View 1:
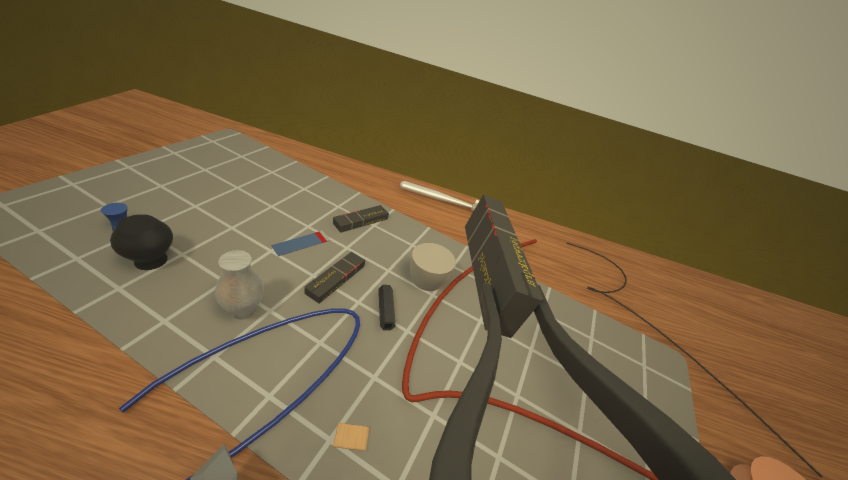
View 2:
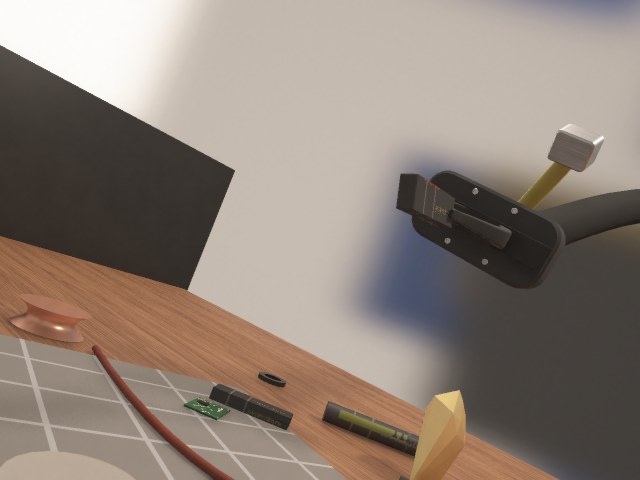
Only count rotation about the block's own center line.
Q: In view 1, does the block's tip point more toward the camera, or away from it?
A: Away

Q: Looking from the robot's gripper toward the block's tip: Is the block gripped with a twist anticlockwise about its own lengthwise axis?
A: No

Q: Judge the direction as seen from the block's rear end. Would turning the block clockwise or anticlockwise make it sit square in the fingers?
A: Anticlockwise
